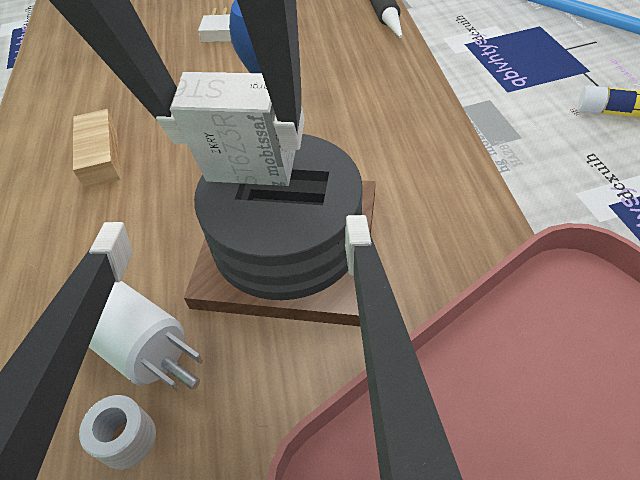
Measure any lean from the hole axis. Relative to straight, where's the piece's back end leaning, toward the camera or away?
It's leaning toward the camera.
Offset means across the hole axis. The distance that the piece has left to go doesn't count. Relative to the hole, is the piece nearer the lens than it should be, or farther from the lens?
Farther
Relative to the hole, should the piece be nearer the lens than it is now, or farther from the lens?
Nearer
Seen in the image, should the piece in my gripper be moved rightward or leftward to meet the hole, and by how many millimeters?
Rightward, 11.2 mm
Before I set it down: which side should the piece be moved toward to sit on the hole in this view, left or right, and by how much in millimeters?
Right, 11.2 millimeters
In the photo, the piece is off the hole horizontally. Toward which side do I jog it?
The right side
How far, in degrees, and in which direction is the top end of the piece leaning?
4° to the left
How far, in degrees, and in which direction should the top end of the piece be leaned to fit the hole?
4° to the right
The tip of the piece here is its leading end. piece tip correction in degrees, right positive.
-4
